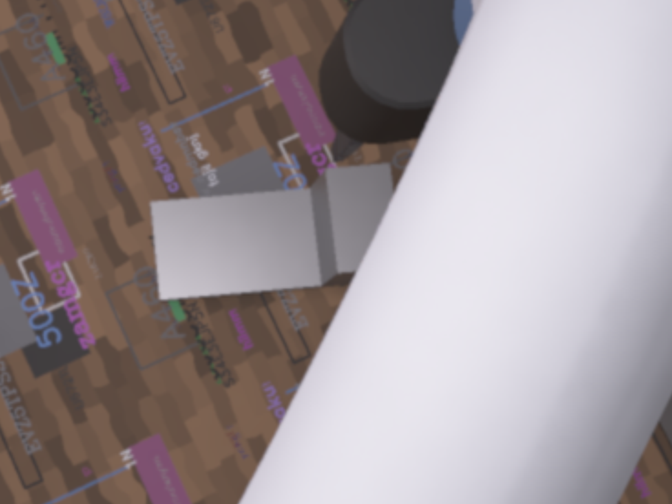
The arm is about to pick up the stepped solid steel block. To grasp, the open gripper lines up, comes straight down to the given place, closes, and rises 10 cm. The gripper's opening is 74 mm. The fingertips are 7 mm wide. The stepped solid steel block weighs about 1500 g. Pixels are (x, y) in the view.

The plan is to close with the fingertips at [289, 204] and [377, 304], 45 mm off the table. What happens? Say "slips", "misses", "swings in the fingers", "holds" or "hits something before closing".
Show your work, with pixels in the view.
Way in: clear.
The fingers overlap it by 21 mm from their tips.
They meet a corner or a slope.
That's too steep for friction to hold.
Answer: slips
